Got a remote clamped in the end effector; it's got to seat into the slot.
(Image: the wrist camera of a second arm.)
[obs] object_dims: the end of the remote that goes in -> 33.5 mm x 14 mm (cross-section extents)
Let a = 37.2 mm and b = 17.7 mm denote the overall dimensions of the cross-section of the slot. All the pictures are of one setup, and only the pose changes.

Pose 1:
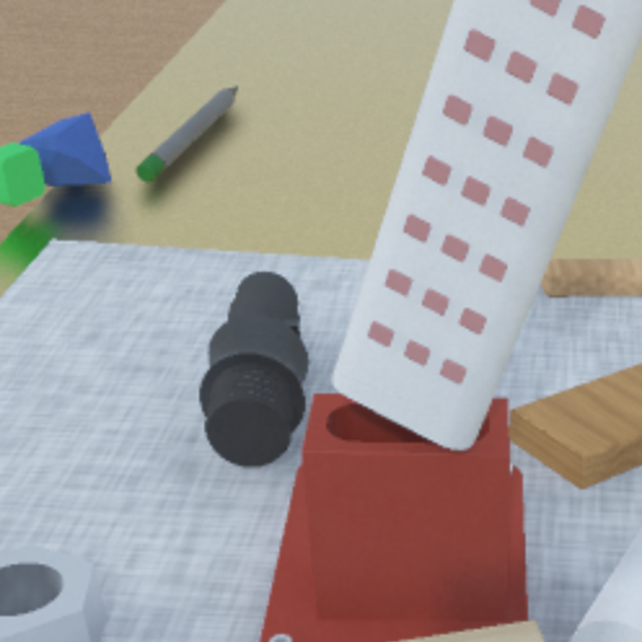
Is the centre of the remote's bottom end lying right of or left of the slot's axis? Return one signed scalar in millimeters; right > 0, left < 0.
-0.8

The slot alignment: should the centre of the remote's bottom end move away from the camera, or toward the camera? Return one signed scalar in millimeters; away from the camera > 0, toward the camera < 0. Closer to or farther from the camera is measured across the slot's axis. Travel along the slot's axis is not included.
+9.7

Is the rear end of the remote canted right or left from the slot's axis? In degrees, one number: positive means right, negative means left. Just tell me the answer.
+19

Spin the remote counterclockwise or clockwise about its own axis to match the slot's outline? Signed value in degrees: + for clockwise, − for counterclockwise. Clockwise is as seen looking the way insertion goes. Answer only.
-19
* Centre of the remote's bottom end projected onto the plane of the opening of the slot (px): [406, 445]

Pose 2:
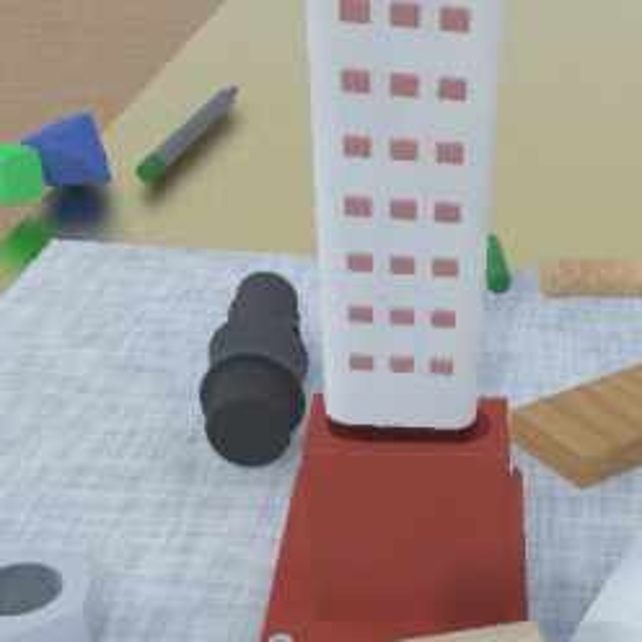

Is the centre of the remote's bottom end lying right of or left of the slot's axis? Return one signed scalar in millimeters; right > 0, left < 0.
-1.5

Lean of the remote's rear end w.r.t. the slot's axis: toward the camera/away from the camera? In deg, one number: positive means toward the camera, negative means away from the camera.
+10

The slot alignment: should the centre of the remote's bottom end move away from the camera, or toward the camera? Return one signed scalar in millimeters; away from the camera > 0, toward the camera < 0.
+2.8

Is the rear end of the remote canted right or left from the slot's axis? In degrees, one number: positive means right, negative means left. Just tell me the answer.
+2

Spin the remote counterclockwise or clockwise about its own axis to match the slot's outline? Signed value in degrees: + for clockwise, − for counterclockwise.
+2
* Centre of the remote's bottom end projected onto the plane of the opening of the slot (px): [402, 429]

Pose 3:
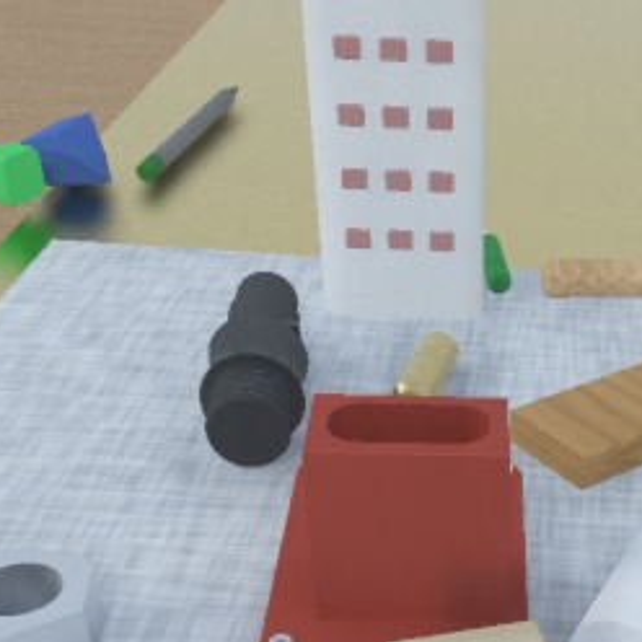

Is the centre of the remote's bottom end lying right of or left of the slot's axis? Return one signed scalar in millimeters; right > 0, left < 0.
0.0

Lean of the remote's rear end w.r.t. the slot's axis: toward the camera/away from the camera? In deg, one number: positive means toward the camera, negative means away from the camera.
0

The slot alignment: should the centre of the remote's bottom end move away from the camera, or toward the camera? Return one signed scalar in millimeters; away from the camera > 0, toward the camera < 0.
0.0

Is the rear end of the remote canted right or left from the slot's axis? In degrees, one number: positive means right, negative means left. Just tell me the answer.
0

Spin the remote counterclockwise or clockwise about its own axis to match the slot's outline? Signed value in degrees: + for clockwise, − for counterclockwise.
0
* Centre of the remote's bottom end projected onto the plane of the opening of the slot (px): [408, 423]

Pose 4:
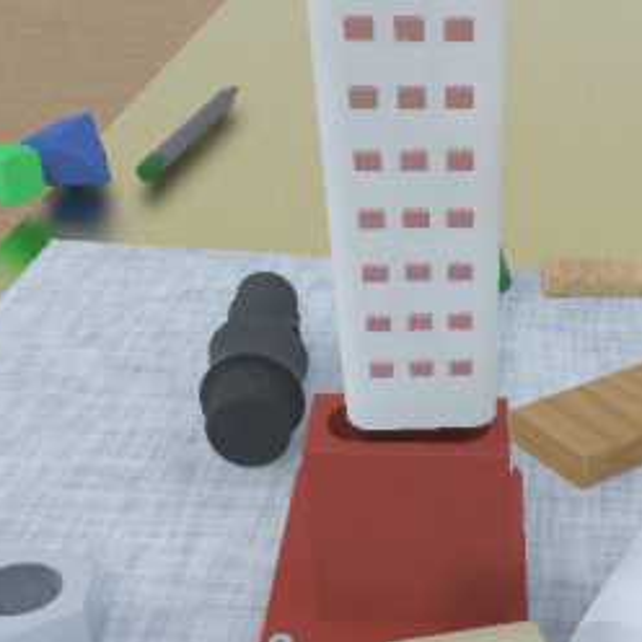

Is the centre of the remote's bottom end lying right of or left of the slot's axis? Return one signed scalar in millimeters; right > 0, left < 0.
+3.1

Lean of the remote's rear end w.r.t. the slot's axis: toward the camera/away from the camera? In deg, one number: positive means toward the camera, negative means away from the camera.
+11

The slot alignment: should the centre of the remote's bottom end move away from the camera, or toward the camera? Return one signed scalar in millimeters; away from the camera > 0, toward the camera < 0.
+1.2

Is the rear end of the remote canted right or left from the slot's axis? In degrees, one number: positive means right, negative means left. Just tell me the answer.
0

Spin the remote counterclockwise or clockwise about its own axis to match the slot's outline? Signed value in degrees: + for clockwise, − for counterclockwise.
+5
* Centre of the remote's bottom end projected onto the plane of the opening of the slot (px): [422, 425]

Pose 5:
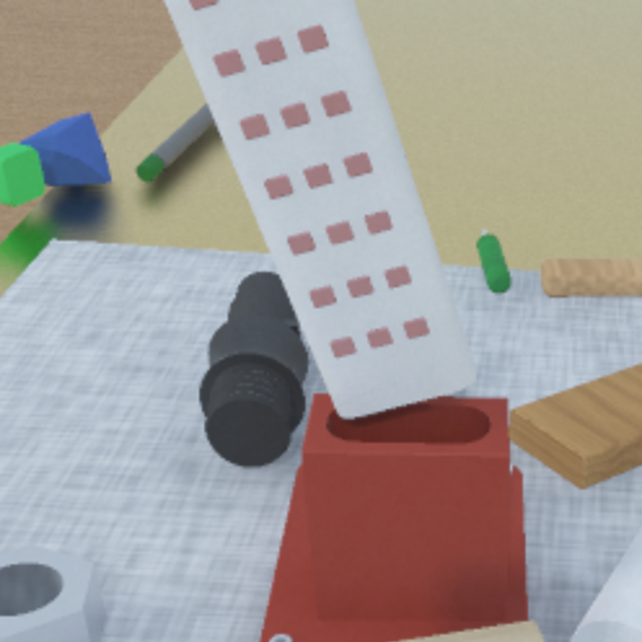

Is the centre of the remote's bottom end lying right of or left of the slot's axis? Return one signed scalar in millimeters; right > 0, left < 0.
-0.2

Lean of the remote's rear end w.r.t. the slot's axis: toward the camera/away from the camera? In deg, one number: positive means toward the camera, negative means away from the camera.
-3

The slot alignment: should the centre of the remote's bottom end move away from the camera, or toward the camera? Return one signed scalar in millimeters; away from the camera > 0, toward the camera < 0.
-5.6

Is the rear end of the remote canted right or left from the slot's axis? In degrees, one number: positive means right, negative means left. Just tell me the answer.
-17

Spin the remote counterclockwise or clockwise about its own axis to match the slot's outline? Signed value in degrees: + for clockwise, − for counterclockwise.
0
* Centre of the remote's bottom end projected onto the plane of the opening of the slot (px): [407, 410]
